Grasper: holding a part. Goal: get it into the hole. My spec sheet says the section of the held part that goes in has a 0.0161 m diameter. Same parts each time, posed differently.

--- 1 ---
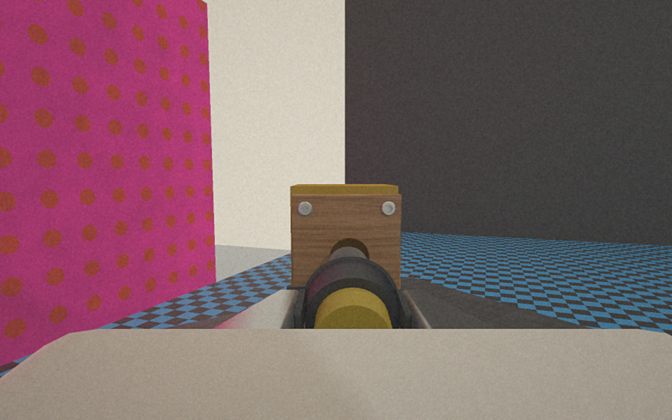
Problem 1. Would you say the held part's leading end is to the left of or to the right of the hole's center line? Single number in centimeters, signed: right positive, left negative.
-0.1
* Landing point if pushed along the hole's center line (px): [347, 261]

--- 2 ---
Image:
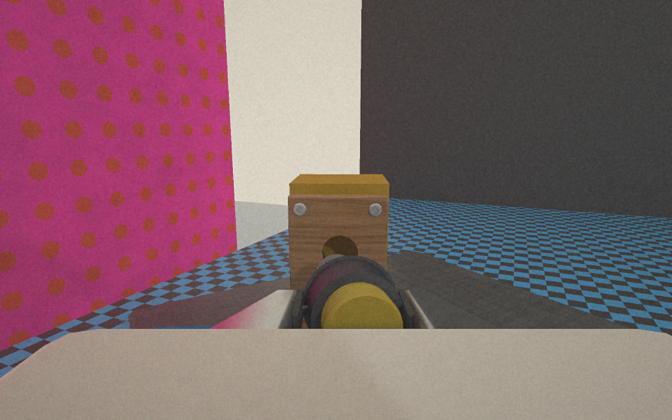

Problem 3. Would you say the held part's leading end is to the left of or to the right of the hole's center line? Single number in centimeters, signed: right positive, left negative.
-0.1
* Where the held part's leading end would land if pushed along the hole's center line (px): [337, 254]

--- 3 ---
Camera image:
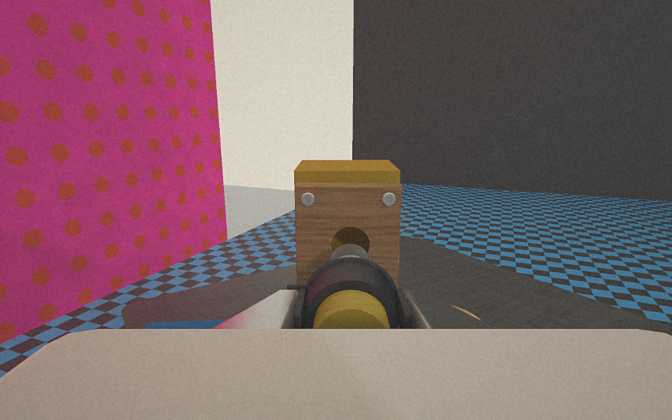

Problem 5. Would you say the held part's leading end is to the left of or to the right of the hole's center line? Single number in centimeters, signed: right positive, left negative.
-0.1
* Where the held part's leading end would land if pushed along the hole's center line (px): [348, 249]

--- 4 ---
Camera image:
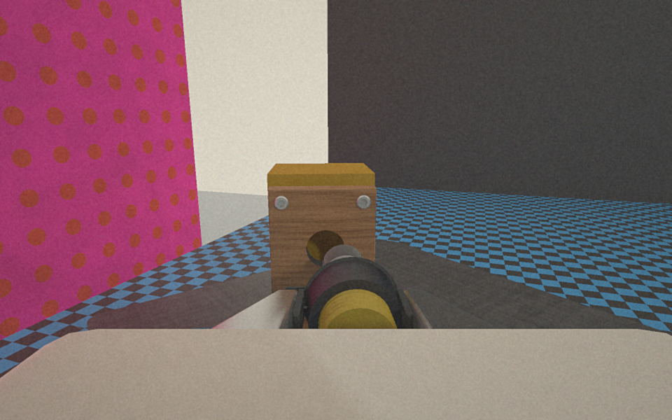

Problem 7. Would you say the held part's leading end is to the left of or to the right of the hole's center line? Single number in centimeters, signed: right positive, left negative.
0.6
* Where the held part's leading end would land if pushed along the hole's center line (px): [340, 252]

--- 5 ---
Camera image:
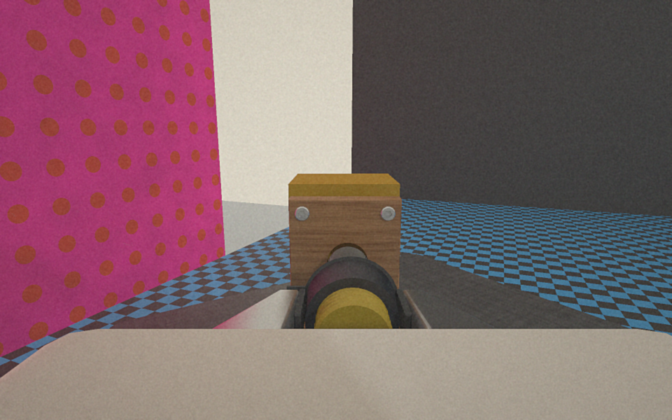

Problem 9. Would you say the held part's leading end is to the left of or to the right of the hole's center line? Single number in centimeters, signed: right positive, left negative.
0.0
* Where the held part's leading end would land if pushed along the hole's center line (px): [347, 262]

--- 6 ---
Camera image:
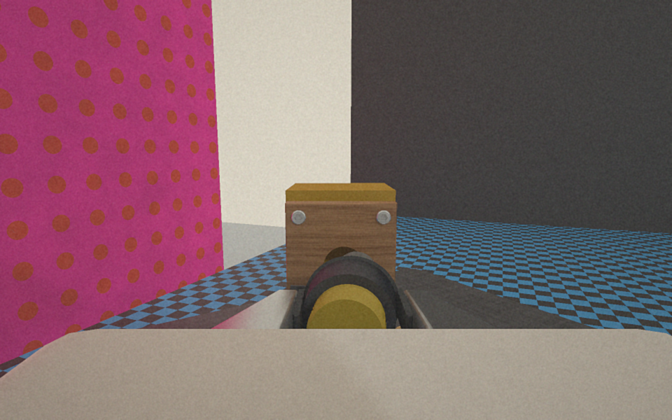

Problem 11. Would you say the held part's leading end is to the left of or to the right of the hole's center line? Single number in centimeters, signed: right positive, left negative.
0.5
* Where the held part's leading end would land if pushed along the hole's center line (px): [356, 267]
